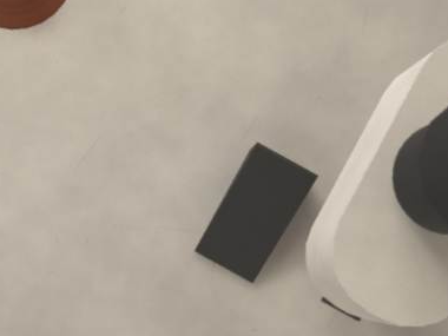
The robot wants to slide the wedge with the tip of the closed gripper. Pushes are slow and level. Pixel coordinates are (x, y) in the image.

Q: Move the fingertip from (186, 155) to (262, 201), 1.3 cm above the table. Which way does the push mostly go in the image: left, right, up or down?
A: right

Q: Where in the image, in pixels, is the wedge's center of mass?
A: (261, 200)

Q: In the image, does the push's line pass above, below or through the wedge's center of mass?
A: Through it

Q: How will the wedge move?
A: It slides along with almost no turn.
